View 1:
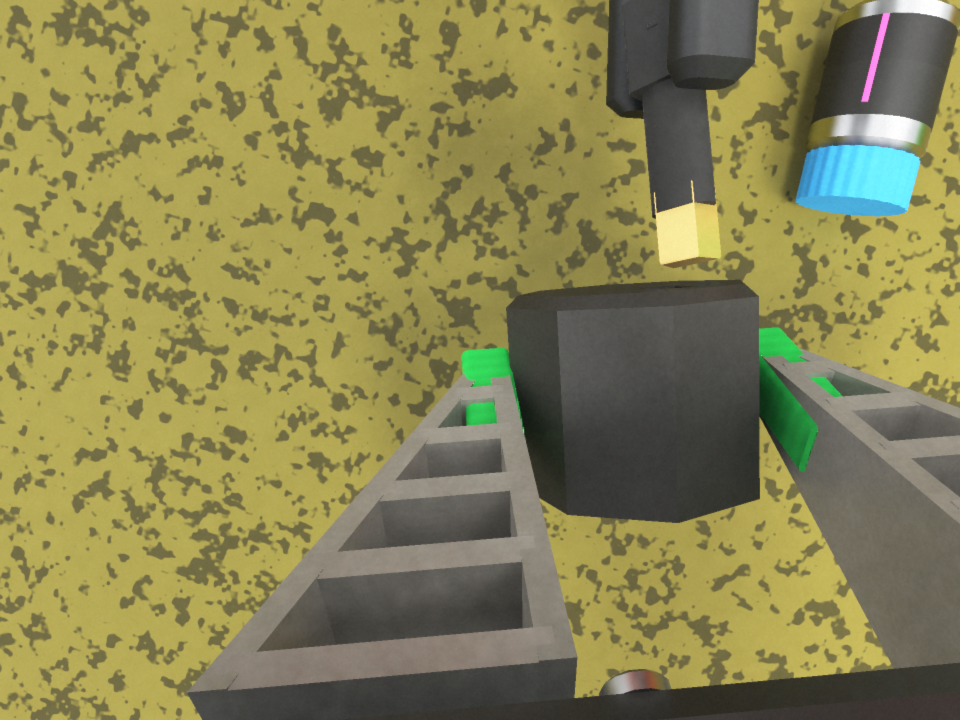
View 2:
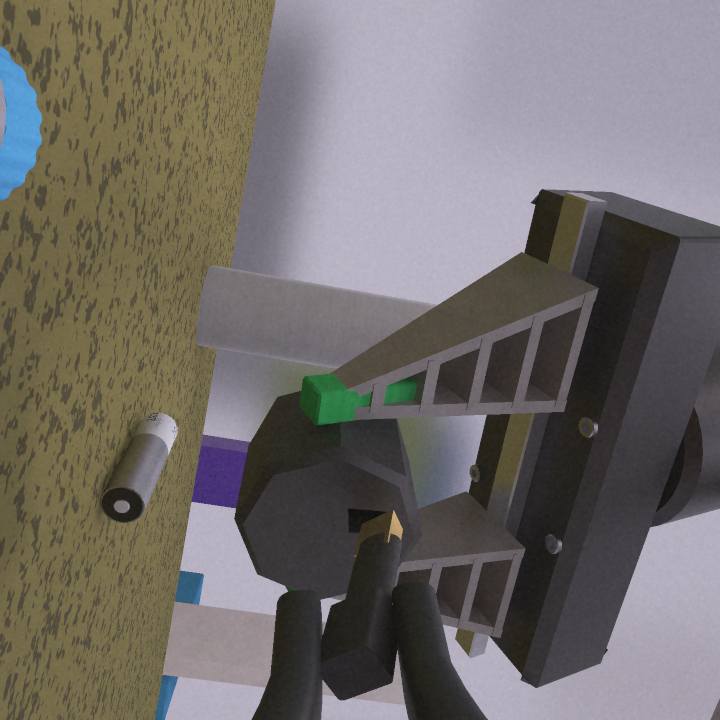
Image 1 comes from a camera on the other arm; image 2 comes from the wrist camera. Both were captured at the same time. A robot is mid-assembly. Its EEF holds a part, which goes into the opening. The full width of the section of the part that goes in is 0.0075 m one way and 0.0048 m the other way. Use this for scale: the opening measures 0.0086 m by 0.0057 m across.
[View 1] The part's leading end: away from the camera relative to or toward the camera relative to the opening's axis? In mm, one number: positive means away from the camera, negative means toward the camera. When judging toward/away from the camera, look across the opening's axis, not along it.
-2.0
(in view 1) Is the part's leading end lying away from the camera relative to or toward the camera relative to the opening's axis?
toward
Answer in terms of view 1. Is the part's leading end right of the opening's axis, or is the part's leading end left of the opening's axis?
right
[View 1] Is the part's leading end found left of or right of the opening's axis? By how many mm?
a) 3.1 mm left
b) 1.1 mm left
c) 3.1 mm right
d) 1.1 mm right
c
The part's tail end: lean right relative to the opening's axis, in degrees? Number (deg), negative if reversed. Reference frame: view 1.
-3
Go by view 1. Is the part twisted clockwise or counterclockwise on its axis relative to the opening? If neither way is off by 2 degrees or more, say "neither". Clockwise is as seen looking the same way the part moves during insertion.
counterclockwise
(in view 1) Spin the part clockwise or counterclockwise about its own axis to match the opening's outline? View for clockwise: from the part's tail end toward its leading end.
clockwise
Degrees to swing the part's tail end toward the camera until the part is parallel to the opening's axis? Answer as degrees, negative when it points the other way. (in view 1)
11
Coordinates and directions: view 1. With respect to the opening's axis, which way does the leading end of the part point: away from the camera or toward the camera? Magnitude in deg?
toward, 11 degrees
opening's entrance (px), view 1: [666, 287]
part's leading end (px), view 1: [687, 262]
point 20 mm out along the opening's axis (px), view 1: [662, 145]
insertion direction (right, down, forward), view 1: [0.07, 0.99, 0.15]
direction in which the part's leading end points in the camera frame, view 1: [0.07, 1.00, -0.05]
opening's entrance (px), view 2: [367, 522]
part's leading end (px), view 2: [384, 525]
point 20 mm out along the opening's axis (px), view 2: [372, 591]
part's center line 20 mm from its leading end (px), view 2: [370, 592]
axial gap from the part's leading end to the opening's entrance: 3.4 mm
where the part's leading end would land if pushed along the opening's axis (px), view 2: [382, 514]
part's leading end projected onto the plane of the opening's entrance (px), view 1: [688, 286]
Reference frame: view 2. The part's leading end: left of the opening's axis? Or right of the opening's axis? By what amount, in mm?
right, 3.3 mm
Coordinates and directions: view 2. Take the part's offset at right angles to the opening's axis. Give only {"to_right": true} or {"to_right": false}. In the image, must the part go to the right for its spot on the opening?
{"to_right": false}
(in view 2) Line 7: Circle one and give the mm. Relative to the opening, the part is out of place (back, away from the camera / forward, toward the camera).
Forward, toward the camera, 1.5 mm
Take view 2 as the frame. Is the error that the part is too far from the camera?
No
